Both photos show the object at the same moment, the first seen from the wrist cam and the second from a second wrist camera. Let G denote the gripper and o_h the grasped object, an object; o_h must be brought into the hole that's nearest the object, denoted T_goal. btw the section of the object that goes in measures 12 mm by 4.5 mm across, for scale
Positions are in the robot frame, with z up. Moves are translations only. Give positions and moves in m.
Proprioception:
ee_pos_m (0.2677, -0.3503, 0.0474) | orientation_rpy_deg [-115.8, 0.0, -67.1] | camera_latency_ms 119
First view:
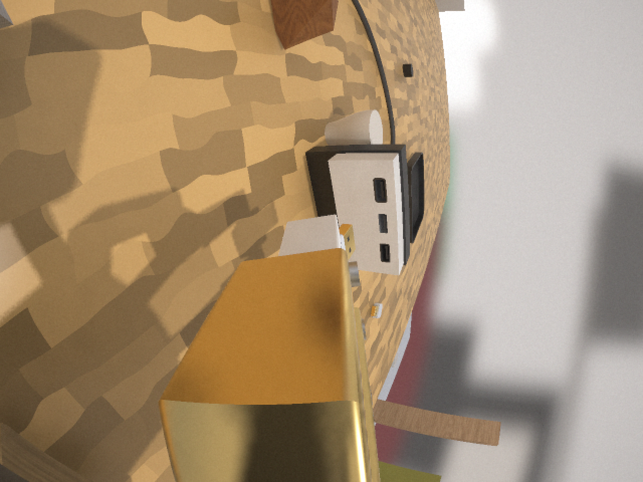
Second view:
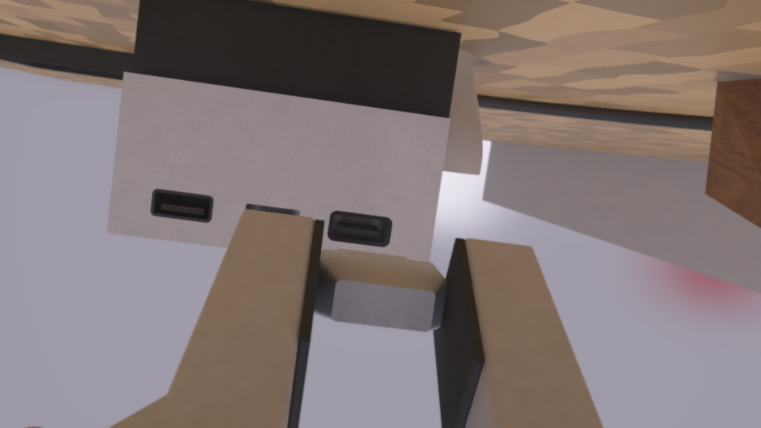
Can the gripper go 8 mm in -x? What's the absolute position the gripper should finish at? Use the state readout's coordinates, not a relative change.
(0.2597, -0.3503, 0.0474)
